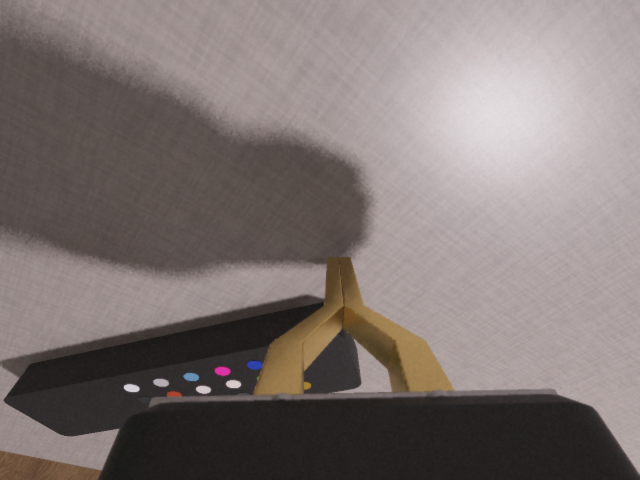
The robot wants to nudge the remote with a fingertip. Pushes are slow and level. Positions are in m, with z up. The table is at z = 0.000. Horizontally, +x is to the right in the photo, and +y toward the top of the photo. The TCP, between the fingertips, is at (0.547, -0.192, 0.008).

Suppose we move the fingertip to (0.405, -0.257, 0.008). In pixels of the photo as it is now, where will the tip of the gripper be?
(53, 369)

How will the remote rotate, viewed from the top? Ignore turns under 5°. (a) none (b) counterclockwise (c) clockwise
a

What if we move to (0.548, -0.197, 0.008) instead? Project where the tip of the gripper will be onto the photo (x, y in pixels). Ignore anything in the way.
(341, 278)

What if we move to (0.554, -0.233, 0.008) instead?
(350, 334)

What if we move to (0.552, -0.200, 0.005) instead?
(348, 278)

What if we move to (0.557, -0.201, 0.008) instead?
(361, 286)

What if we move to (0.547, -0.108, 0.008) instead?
(349, 14)
